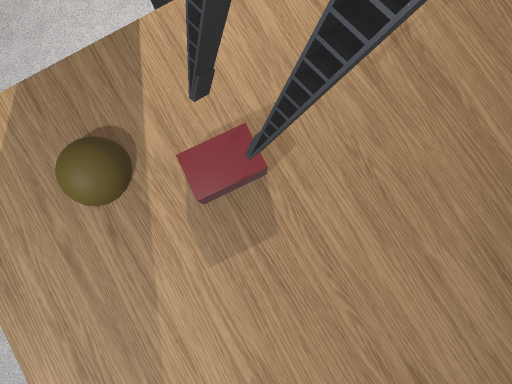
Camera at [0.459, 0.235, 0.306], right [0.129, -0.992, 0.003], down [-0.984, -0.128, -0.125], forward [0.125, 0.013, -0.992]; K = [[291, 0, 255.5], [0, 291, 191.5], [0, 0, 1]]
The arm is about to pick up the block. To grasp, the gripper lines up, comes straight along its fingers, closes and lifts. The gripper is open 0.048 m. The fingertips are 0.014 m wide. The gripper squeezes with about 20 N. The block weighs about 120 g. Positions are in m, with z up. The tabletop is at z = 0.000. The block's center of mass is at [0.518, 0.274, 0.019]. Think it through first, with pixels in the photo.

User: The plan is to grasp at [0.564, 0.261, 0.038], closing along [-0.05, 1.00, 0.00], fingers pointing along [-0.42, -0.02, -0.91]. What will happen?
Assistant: Open fingertips: [216, 113] and [266, 117]
Their height above the table: 0.038 m
Way in: clear.
Between the pads: nothing. They close 0.003 m short of it.
Answer: The fingers miss it, and close on air.
